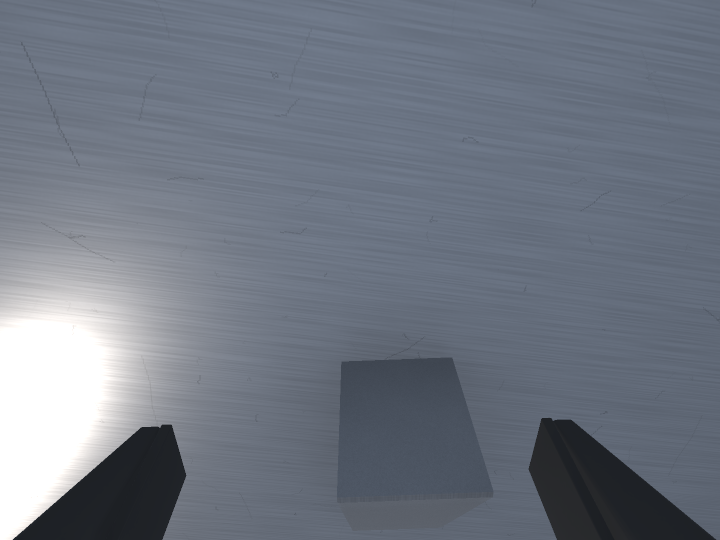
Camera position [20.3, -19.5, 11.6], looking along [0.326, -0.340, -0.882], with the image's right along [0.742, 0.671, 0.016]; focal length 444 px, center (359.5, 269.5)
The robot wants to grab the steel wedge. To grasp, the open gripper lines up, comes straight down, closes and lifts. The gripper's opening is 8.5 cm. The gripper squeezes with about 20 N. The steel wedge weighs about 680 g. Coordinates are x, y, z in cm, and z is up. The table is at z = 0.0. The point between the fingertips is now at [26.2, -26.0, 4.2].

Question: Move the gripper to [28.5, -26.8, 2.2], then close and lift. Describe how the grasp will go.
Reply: It's held firmly, and lifts cleanly.

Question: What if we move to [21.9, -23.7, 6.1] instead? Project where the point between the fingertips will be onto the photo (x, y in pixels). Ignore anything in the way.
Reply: [249, 339]

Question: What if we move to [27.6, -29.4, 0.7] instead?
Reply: [320, 434]

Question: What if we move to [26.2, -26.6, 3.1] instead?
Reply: [342, 424]
